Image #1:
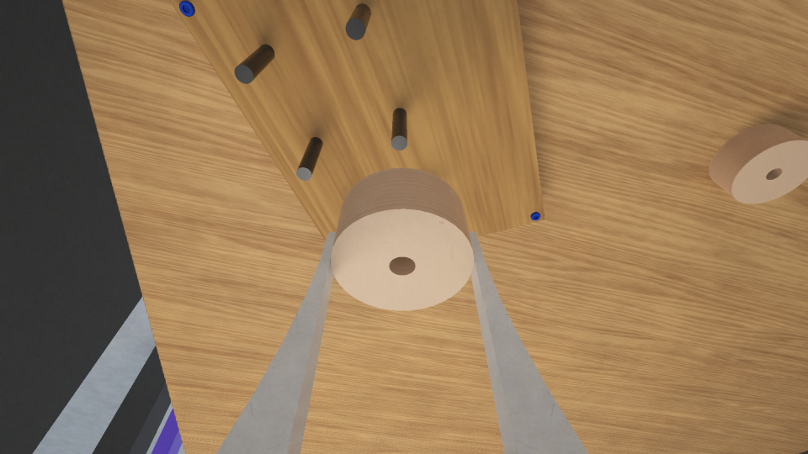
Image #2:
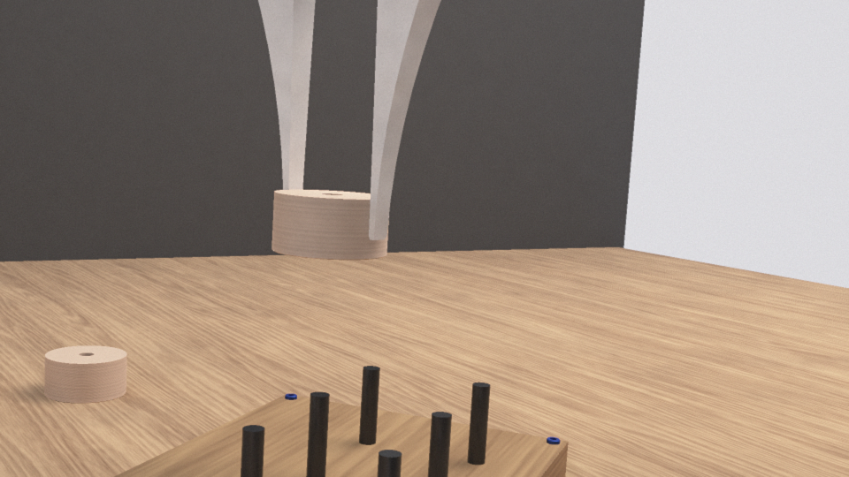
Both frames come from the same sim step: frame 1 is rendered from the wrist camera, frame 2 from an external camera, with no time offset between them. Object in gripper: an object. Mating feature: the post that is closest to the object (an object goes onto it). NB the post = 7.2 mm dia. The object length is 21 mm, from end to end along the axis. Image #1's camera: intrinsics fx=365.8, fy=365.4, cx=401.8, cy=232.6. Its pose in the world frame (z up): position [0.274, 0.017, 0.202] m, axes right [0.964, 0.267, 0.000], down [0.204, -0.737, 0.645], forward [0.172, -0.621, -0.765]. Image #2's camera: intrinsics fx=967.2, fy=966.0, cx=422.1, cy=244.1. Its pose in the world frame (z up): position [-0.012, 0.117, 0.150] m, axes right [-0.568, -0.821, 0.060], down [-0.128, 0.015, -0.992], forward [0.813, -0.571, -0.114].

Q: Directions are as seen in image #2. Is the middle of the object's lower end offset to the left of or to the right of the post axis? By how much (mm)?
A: Right, 0.9 mm
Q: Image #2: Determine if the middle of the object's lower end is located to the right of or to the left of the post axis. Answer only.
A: Right
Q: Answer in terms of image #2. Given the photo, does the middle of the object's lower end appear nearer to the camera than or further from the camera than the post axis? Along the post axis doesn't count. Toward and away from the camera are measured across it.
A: Further
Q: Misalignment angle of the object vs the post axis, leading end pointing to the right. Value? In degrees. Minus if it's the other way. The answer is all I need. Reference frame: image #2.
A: 0
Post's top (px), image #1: (399, 143)
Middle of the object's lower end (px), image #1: (402, 221)
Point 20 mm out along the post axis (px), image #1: (399, 166)
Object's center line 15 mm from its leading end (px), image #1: (402, 251)
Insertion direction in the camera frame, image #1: [0.00, -0.64, 0.76]
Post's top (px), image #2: (319, 394)
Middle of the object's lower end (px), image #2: (329, 252)
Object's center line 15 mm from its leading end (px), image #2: (331, 211)
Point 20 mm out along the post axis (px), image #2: (322, 341)
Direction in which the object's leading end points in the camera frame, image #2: [-0.06, 0.99, 0.11]
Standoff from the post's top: 52.7 mm
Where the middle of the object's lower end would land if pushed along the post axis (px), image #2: (322, 392)
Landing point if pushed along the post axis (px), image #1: (402, 148)
